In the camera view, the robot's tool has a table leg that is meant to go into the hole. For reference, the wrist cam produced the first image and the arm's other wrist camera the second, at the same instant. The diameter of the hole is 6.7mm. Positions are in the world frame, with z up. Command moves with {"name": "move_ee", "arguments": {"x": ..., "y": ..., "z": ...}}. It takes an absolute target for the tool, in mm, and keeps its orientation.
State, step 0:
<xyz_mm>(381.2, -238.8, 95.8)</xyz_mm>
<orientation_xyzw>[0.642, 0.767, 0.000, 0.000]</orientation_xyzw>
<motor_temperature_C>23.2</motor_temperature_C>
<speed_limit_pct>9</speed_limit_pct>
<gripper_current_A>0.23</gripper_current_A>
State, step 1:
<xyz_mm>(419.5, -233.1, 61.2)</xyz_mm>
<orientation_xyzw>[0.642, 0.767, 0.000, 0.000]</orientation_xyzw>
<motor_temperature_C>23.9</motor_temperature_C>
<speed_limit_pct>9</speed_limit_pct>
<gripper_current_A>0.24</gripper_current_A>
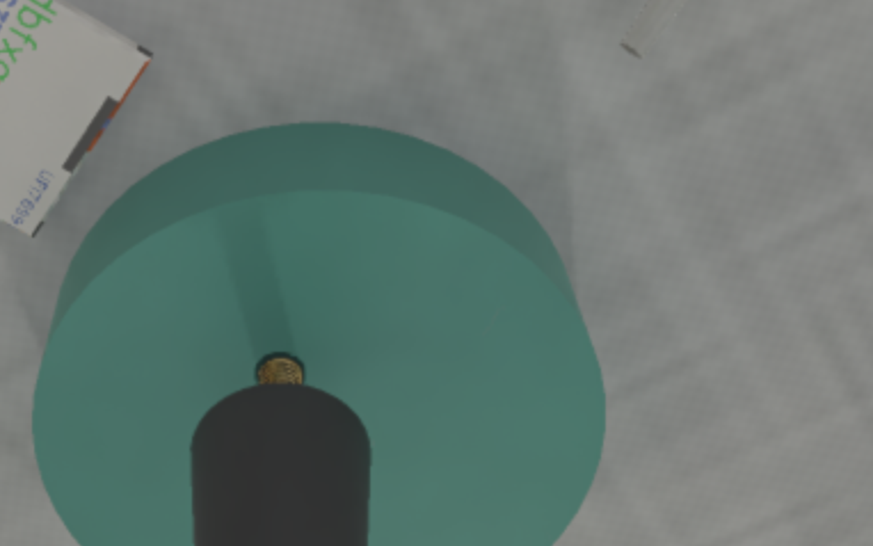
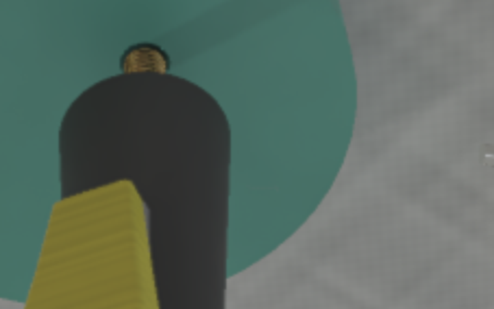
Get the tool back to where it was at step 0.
{"name": "move_ee", "arguments": {"x": 381.2, "y": -238.8, "z": 95.8}}
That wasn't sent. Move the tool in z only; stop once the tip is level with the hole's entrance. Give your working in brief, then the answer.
Now at (419.5, -233.1, 61.2)
Move by (0.0, 0.0, -0.2)
x: 419.5 + 0.0 = 419.5
y: -233.1 + 0.0 = -233.1
z: 61.2 - 0.2 = 61.0
Answer: {"name": "move_ee", "arguments": {"x": 419.5, "y": -233.1, "z": 61.0}}
